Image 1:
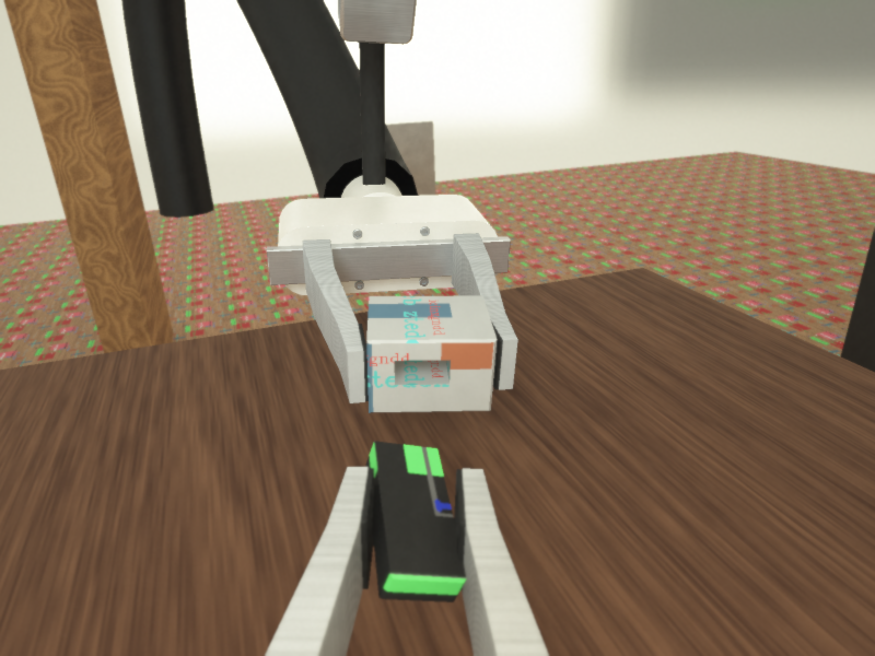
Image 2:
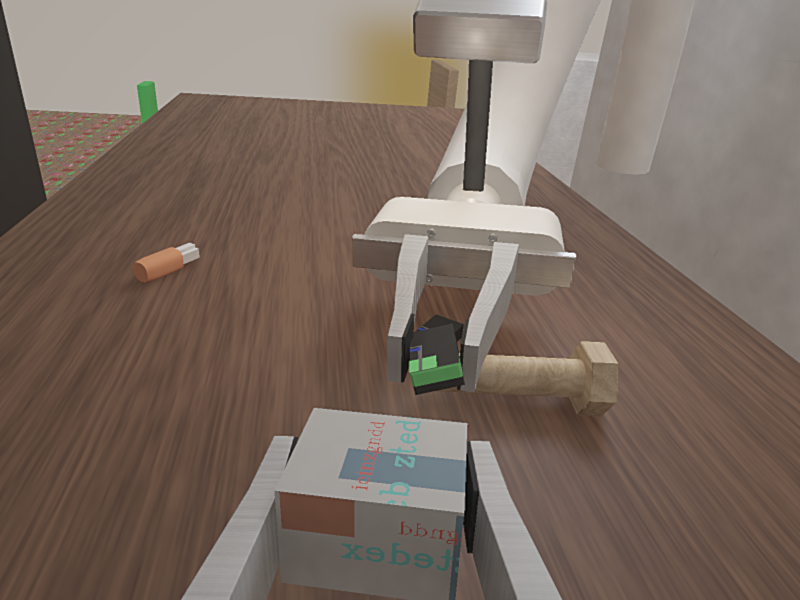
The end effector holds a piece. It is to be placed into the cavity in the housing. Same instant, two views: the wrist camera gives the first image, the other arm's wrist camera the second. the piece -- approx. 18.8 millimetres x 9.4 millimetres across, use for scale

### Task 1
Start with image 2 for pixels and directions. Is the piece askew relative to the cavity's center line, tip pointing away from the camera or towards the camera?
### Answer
Towards
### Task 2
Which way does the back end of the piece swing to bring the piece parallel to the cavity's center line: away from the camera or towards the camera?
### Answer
Towards
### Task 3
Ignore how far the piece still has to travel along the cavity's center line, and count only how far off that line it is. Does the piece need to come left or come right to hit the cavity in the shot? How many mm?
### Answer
Left, 8.3 mm
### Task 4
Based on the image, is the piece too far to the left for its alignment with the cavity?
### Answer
No
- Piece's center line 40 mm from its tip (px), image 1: (421, 575)
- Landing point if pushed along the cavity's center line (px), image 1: (398, 373)
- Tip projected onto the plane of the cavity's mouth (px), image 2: (427, 454)
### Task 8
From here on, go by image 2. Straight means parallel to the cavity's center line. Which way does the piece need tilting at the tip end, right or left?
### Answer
Left
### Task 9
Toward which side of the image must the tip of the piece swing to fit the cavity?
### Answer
Left
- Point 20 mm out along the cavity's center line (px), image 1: (425, 405)
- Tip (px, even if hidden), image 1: (401, 454)
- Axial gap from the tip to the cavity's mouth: 43.7 mm
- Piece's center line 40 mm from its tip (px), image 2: (434, 340)
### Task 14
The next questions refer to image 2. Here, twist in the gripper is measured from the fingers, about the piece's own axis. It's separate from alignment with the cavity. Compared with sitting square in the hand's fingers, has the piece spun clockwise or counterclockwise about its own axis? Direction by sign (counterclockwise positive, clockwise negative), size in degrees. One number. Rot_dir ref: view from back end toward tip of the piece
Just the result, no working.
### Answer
-17
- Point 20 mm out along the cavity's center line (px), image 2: (407, 412)
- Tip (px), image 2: (437, 379)
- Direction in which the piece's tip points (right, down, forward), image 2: [-0.03, 0.31, -0.95]
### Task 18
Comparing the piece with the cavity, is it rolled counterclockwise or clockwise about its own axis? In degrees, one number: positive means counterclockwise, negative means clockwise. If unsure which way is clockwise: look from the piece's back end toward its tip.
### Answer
-16
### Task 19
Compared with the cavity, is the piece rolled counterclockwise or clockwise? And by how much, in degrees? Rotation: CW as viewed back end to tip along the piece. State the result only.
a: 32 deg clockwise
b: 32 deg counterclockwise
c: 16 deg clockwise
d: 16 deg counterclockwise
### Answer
c
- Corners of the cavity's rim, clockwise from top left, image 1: (394, 360), (450, 359), (449, 384), (394, 385)
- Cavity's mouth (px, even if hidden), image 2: (399, 450)
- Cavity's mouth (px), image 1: (422, 372)
